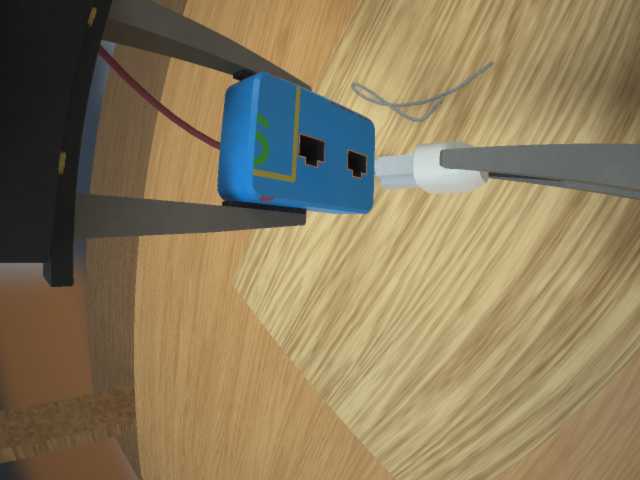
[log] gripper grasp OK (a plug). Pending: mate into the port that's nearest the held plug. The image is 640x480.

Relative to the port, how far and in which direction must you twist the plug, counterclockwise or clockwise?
Twist it 10° counterclockwise.
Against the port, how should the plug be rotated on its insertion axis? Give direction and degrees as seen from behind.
Anticlockwise 10°
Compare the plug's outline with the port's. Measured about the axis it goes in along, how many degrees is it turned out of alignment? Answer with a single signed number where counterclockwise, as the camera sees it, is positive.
-10 degrees
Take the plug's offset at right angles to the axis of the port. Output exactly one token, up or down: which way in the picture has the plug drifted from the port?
down
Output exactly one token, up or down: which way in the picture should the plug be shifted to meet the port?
up
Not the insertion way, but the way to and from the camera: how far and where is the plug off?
6.6 mm too close to the camera
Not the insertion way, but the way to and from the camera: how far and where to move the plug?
6.6 mm farther from the camera
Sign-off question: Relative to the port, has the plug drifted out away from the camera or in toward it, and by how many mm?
In toward the camera, 6.6 mm
